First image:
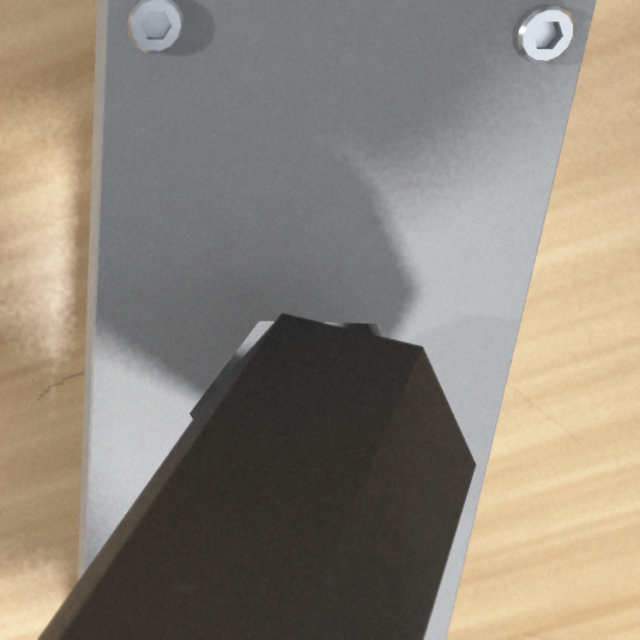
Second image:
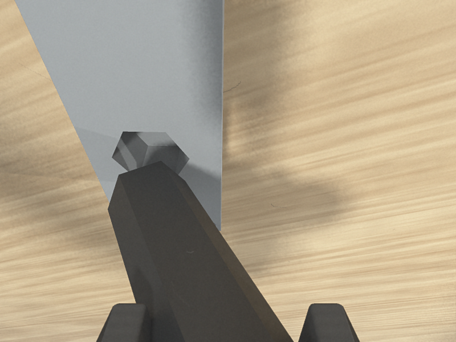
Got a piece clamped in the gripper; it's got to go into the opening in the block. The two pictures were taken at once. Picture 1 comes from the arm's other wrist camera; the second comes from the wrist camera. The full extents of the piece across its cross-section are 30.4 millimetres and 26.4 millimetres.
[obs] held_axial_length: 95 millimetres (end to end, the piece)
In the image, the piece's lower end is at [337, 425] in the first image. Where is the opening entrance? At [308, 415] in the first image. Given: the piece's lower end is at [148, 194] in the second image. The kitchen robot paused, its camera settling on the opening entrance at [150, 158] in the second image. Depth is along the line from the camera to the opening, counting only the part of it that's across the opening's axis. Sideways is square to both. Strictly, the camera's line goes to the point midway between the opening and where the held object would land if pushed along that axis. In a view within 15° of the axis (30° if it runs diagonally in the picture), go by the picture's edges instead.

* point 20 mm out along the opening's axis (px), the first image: [348, 506]
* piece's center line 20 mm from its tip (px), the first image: [280, 537]
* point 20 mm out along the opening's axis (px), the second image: [140, 198]
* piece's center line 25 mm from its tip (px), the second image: [170, 240]
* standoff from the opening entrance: 13 mm
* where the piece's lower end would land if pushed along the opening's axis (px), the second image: [154, 169]
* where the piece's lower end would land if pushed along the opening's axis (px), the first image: [311, 372]
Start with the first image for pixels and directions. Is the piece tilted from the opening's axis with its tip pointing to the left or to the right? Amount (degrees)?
right, 30 degrees
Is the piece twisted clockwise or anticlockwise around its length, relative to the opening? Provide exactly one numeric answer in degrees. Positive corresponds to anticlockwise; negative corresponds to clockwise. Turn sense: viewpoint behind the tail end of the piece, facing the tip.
1
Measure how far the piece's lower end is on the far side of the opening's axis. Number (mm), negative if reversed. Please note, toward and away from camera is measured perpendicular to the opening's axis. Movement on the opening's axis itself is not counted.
-6
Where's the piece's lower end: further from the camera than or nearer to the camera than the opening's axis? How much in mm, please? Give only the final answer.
nearer, 6 mm
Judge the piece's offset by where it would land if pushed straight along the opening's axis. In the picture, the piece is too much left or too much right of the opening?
Too much right
